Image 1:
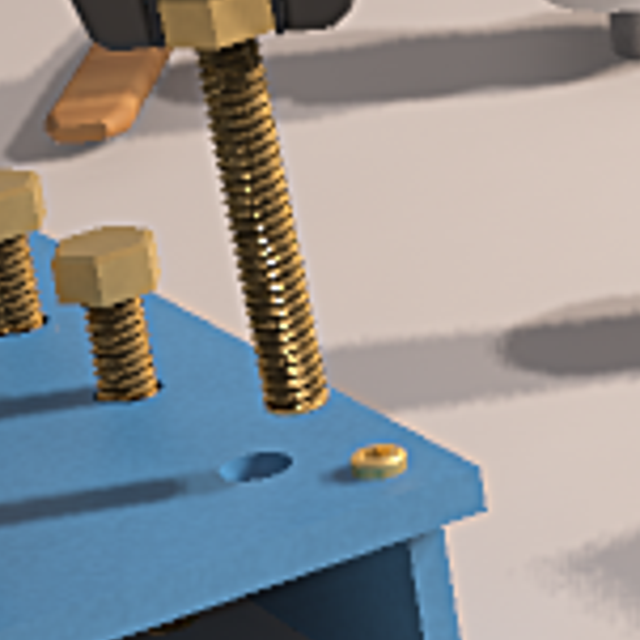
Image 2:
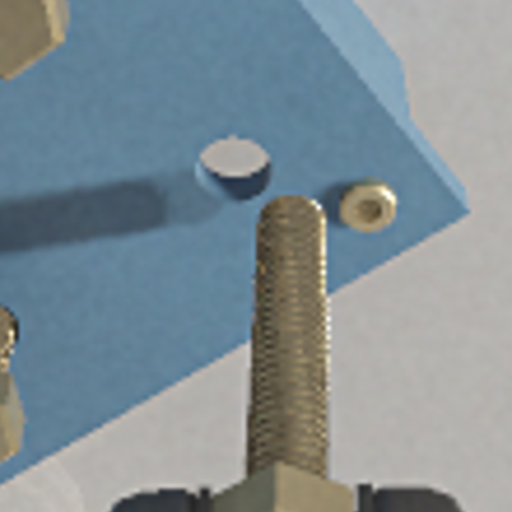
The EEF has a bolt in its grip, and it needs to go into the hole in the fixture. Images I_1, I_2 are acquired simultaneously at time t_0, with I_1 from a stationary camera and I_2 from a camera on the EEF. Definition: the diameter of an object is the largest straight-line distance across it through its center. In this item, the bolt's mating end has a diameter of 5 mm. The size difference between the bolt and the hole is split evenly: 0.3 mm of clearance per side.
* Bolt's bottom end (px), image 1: (297, 404)
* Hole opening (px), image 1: (255, 466)
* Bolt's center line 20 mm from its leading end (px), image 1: (246, 147)
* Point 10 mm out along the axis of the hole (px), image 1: (234, 341)
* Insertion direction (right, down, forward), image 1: [0.15, 0.94, 0.32]
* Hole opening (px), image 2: (234, 170)
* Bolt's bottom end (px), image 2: (291, 221)
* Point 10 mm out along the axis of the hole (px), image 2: (231, 251)
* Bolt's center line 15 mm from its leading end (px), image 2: (289, 359)
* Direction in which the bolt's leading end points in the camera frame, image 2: [0.02, -0.61, 0.80]
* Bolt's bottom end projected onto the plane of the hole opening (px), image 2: (290, 182)
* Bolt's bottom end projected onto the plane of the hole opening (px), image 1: (307, 467)
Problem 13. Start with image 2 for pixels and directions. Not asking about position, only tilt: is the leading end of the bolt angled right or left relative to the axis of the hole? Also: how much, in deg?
2 deg right
